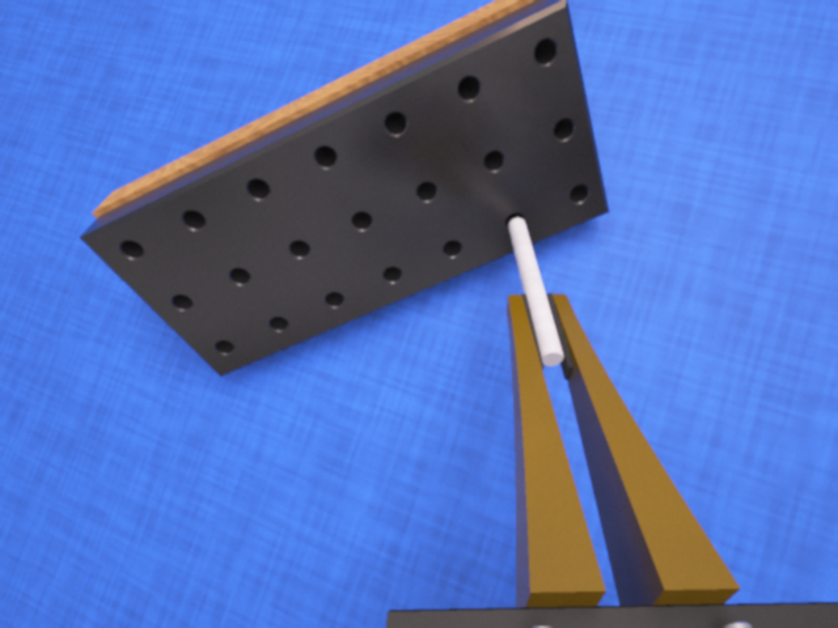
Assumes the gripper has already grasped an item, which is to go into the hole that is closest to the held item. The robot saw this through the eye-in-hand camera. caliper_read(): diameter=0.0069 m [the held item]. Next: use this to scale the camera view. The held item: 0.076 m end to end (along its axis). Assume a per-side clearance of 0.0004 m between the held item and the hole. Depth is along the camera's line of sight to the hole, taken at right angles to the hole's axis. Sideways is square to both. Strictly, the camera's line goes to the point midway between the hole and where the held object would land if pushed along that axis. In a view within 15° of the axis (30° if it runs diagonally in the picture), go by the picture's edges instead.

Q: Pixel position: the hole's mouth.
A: [514, 222]

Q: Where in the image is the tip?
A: [516, 224]

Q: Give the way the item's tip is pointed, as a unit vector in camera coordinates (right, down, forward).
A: [-0.01, -0.67, 0.75]

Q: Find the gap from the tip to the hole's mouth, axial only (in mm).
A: 3

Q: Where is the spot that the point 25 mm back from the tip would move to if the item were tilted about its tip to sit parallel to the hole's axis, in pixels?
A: [534, 254]

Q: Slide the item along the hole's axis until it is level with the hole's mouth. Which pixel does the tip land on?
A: [515, 221]

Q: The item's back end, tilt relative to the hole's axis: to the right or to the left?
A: left

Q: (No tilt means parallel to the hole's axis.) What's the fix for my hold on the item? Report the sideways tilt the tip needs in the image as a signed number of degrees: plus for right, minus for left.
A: -9°
